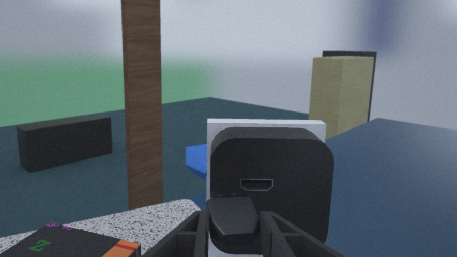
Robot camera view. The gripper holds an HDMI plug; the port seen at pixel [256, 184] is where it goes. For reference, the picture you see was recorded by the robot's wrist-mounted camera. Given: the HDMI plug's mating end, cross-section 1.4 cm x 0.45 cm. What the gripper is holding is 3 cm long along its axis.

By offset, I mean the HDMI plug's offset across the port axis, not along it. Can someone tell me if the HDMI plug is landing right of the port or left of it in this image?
It's landing left of it.
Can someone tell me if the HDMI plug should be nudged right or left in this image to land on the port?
It should be nudged right.
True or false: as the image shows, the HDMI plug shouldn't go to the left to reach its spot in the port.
True
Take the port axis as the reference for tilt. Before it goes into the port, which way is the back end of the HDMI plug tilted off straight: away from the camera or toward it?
The back end is tilted 10° away from the camera.
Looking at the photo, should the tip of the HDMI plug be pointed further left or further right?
It should be pointed further right.
